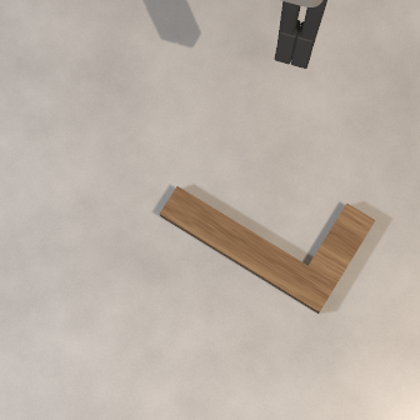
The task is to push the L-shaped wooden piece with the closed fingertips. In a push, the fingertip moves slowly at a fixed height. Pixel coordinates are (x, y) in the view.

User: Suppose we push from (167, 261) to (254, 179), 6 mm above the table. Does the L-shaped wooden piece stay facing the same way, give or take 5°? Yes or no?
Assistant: No
